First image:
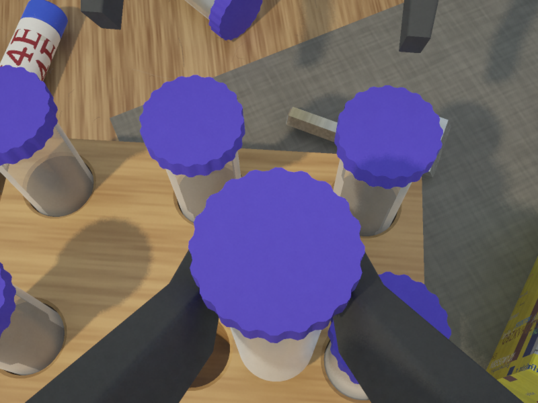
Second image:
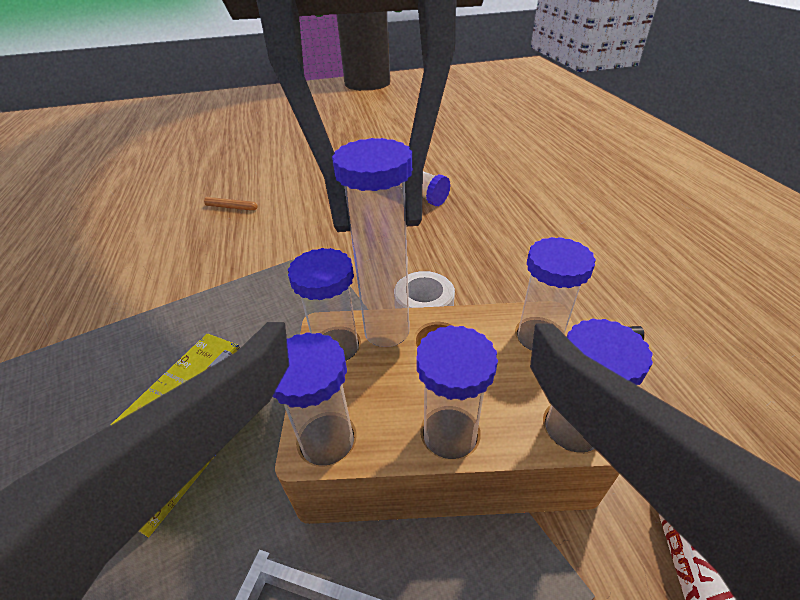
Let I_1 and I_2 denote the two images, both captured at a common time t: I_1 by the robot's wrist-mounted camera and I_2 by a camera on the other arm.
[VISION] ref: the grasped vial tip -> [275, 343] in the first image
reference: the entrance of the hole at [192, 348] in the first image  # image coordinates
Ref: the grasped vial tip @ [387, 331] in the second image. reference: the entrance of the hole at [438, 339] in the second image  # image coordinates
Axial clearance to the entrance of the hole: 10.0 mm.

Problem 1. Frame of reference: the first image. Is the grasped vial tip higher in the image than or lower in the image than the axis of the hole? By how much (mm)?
higher, 0.1 mm

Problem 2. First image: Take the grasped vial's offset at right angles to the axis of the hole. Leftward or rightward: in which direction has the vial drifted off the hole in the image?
Rightward

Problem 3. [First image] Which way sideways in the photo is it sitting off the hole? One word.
right
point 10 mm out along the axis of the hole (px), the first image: [188, 343]
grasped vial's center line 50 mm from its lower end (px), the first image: [276, 305]
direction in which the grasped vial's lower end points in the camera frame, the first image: [0.01, 0.37, 0.93]
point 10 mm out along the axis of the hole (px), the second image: [438, 326]
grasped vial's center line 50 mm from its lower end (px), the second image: [380, 250]
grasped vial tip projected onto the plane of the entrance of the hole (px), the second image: [388, 344]
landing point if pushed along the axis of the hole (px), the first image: [275, 348]
